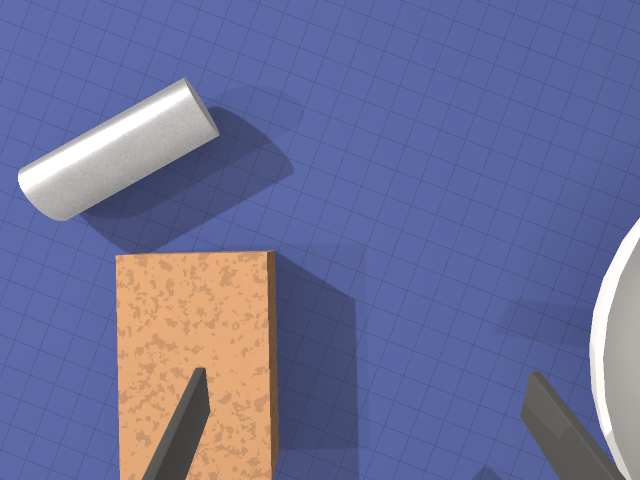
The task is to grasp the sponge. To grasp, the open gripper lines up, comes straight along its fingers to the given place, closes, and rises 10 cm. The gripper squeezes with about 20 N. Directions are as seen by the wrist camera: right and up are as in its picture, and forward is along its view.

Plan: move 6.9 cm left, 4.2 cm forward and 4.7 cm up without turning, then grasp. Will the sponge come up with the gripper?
No

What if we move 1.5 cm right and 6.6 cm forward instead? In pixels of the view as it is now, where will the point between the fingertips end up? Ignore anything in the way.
(380, 336)

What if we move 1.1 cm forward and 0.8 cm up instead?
(361, 355)

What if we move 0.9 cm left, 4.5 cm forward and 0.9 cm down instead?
(331, 370)

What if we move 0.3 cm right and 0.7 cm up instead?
(374, 369)

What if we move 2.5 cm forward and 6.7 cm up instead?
(357, 182)

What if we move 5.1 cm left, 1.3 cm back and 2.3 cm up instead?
(185, 324)

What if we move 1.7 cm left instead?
(308, 390)
